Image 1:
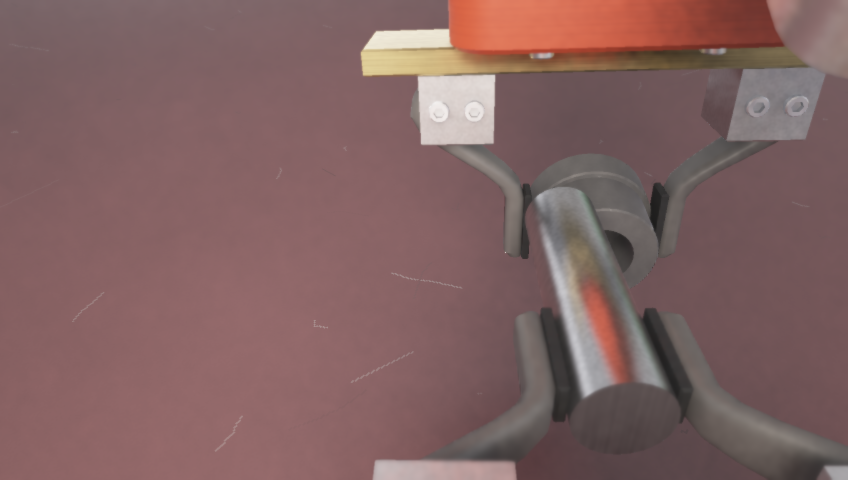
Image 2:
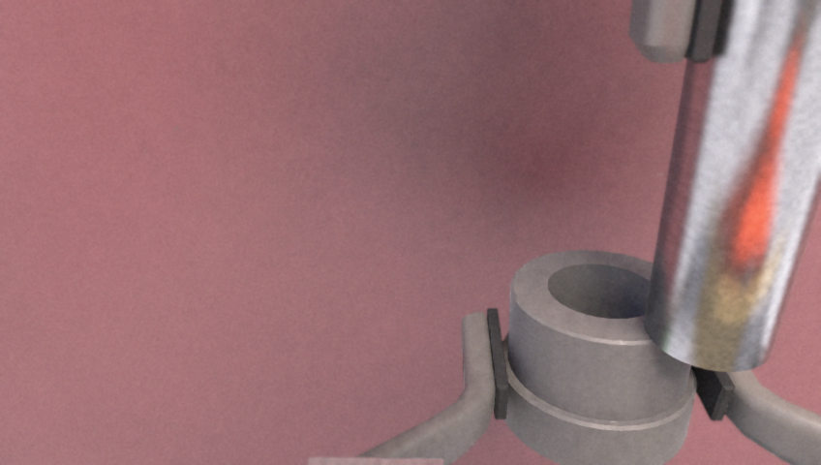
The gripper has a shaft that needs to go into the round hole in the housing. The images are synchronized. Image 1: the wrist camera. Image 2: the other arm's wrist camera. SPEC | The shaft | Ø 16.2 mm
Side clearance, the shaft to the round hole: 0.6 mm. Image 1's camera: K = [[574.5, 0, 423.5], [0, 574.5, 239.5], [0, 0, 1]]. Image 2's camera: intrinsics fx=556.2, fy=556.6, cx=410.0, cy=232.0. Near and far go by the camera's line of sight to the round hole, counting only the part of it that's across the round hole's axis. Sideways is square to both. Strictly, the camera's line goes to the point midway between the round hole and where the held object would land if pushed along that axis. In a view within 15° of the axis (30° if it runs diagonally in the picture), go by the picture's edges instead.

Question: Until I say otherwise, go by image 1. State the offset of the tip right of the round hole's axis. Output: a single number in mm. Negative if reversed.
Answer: -6.5
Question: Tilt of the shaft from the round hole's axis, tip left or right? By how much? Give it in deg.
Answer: Left, 4 deg
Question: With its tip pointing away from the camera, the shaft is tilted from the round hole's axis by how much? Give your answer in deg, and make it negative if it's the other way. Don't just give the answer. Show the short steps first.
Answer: Tip at (559, 217)
50 mm back along its center line: (609, 374)
If it were straight, that would be at (594, 392)
The difference has a component of 14.0 px towards the camera
At about 3.81 px/mm, that's 14.0 / 3.81 = 3.7 mm
Its back end leans asin(3.7 / 50) = 4° that way, so its tip points away from the camera
Answer: 4
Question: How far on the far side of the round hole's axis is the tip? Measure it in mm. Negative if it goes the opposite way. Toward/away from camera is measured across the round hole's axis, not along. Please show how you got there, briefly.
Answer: Image 1: tip at (559, 217), round hole at (597, 257)
Image 2: tip at (706, 330), round hole at (602, 289)
Let g be the gap along the axis, d the offset away from image 1's camera, and s the offset to the right in image 1
s ≈ -6.5 mm
In image 1 it looks -11.2 mm out along the axis: 0.66 g + 0.75 d + 0.02 s = -11.2
In image 2 it looks -3.6 mm out along the axis: 0.87 g + 0.4 d - 0.28 s = -3.6
Solving: g = 0.9 mm, d = -15.6 mm
Answer: -15.6
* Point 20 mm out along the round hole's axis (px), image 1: (612, 315)
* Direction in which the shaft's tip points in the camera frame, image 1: [0.03, -0.55, 0.84]
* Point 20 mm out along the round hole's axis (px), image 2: (617, 171)
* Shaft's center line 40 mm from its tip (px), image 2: (777, 30)
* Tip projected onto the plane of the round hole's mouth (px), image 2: (704, 336)
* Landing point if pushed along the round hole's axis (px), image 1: (559, 215)
